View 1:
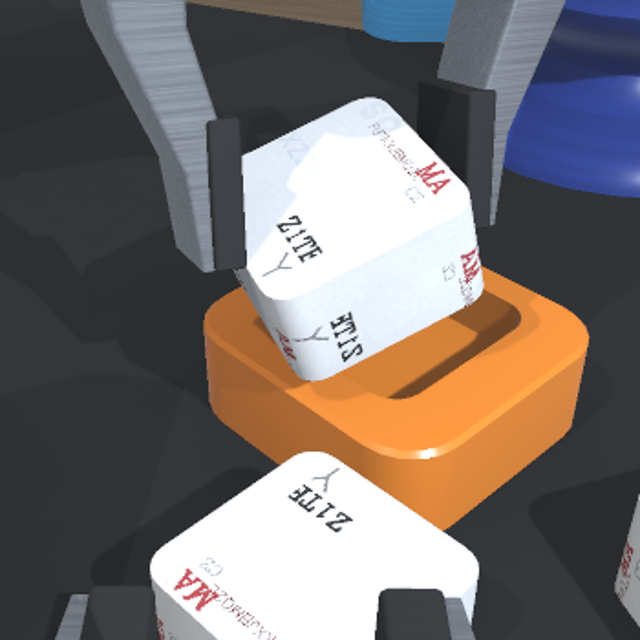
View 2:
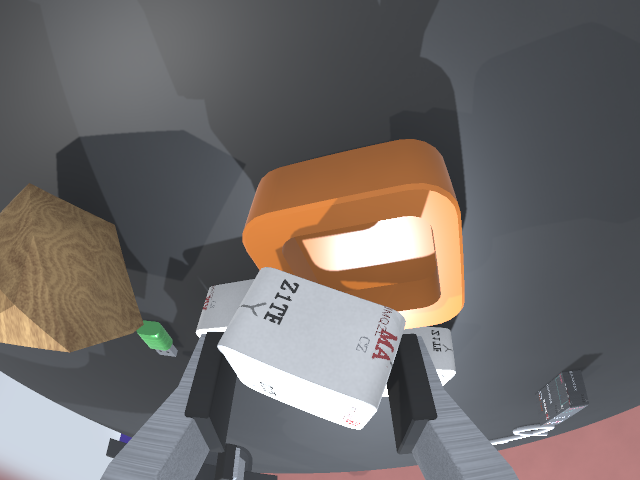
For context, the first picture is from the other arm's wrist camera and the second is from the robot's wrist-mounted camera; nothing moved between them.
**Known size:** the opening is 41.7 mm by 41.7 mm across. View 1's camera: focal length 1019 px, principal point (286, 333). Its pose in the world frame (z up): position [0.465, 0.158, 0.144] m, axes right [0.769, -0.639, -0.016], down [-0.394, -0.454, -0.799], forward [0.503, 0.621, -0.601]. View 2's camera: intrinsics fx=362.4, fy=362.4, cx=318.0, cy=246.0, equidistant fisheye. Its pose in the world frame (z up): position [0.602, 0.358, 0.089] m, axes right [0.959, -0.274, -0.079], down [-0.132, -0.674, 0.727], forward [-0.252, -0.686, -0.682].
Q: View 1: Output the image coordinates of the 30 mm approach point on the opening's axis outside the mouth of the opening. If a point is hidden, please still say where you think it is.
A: (396, 184)
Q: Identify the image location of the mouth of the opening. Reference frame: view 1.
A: (389, 314)
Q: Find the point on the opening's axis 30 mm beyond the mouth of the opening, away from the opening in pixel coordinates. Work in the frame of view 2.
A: (367, 370)
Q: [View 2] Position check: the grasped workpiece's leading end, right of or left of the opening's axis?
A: left
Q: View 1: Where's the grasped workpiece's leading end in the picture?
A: (353, 276)
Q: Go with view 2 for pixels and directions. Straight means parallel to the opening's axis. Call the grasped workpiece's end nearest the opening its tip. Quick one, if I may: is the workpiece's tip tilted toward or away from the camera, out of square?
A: Toward
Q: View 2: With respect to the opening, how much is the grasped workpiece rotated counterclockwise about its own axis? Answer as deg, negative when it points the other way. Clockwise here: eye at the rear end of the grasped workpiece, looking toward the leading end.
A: -21
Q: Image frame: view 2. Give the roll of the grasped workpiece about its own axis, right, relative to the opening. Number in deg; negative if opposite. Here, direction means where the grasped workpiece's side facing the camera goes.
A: 21
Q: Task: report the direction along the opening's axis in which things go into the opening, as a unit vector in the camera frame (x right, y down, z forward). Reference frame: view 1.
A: [0.02, 0.80, 0.60]
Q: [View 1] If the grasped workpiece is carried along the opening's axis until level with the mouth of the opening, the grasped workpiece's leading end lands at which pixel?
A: (351, 336)
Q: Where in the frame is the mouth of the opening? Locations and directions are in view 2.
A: (367, 276)
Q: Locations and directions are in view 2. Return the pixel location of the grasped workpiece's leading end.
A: (328, 322)
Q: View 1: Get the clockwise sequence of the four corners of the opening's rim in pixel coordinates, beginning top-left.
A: (246, 312), (384, 238), (535, 315), (396, 409)
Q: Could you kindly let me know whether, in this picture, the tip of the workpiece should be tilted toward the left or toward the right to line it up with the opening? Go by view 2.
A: The tip should be tilted toward the left.
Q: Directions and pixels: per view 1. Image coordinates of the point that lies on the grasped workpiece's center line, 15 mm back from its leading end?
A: (336, 220)
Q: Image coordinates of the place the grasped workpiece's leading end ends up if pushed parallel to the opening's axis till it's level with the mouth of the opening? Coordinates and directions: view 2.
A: (331, 281)
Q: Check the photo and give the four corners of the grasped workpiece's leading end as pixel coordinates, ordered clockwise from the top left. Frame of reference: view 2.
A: (257, 261), (410, 314), (383, 366), (273, 326)
